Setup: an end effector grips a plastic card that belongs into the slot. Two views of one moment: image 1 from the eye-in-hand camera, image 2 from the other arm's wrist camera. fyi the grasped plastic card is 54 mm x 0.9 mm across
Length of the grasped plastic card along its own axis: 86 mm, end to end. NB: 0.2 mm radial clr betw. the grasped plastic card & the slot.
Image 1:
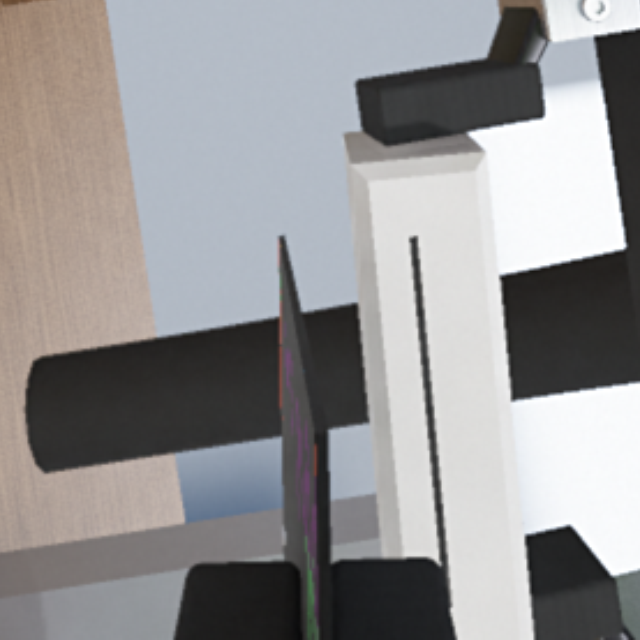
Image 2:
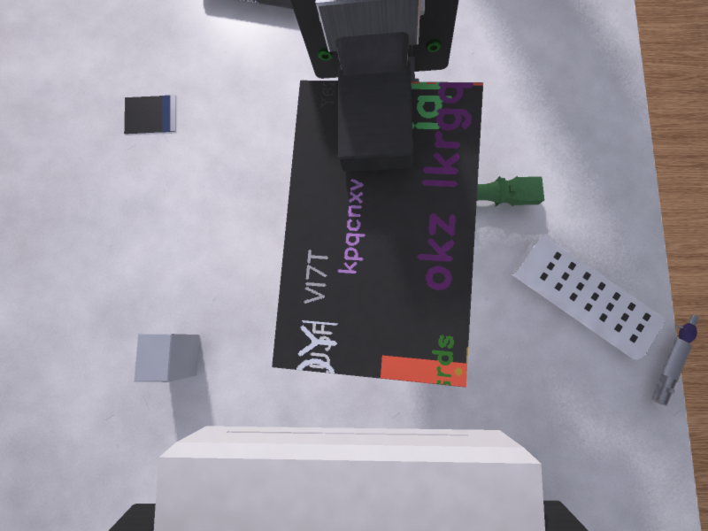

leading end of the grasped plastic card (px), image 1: (284, 436)
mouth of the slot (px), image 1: (430, 421)
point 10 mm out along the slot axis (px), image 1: (439, 450)
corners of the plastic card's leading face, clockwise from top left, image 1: (278, 245), (284, 245), (291, 633), (284, 634)
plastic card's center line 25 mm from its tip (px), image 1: (291, 507)
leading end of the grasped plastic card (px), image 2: (366, 376)
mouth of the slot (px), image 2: (346, 433)
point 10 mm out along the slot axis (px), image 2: (346, 387)
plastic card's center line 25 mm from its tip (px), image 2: (373, 287)
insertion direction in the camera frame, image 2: [0.00, 0.99, -0.15]
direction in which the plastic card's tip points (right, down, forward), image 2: [-0.08, 0.99, -0.09]
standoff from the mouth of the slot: 10.6 mm
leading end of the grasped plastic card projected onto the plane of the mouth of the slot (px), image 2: (366, 416)
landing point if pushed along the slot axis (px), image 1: (286, 406)

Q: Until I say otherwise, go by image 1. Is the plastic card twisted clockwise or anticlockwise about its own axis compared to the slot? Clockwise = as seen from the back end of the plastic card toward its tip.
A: clockwise

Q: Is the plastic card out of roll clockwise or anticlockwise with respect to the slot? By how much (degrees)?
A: 4° clockwise

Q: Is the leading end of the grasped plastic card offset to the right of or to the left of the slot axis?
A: left

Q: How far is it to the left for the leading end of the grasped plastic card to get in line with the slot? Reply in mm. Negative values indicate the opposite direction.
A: -20.7

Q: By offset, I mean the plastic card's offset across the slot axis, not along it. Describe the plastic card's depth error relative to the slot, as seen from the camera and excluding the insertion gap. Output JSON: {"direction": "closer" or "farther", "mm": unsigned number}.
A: {"direction": "closer", "mm": 5.0}

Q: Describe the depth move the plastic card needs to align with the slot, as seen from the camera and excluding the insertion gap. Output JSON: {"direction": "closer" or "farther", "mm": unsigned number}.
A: {"direction": "farther", "mm": 5.0}

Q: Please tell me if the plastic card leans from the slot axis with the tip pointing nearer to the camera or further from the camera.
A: further

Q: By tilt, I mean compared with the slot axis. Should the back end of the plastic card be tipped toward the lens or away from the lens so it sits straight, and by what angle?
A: Away from the lens, 5°

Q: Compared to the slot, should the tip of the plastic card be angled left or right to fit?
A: Right.

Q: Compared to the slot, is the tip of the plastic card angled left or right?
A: Left.

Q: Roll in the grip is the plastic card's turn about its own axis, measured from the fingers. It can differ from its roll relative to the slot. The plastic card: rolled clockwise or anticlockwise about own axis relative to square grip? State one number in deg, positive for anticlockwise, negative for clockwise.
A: 0
